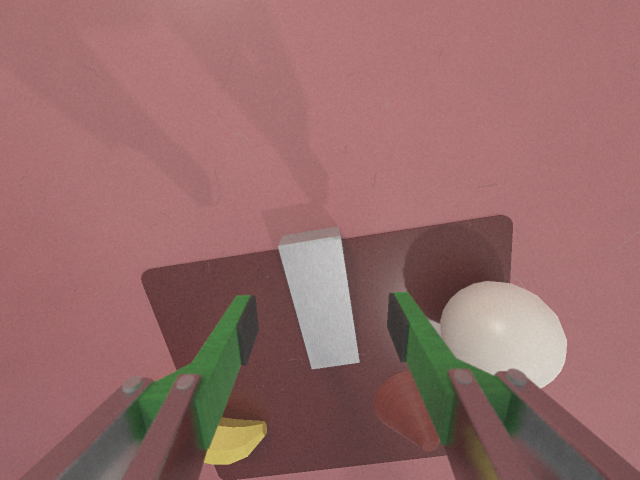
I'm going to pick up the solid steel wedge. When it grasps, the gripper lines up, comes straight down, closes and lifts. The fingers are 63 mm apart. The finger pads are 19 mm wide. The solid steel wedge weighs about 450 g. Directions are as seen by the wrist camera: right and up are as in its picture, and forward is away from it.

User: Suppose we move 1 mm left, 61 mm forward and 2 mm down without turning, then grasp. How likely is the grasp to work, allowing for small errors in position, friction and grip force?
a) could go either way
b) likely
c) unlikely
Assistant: b

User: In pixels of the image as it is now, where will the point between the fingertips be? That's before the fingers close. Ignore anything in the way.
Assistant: [320, 291]
